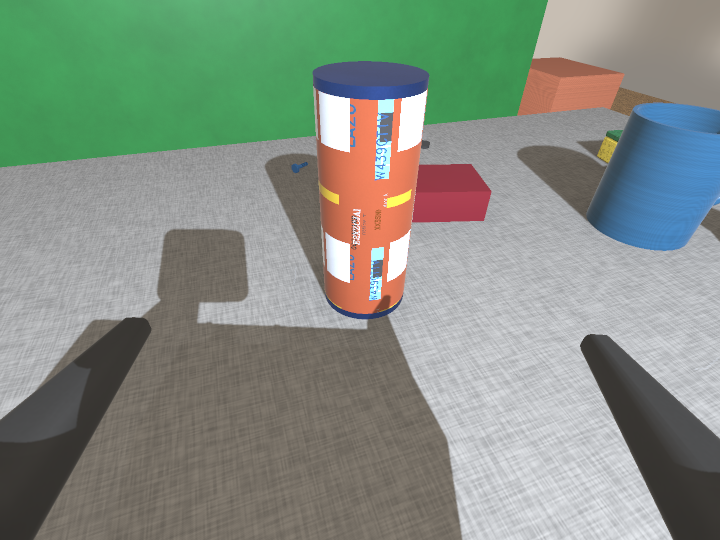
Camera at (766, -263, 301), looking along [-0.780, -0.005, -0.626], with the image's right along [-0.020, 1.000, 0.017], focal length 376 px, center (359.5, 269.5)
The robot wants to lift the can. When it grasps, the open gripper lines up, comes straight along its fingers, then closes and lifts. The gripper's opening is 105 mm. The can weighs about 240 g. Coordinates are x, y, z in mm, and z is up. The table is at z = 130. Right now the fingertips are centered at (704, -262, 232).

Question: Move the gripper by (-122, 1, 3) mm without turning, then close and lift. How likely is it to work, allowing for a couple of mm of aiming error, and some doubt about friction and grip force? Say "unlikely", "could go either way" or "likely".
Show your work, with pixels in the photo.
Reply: Open fingertips: (262, 136) and (476, 143)
Their height above the table: 105 mm
Way in: clear.
The fingers overlap it by 20 mm from their tips.
Width at the pads: 50 mm
Once gripped, the pads press on it about 15° from head-on.
Weight: about 240 g
Center of mass: (366, 203)
The pads can hold that.
Answer: likely
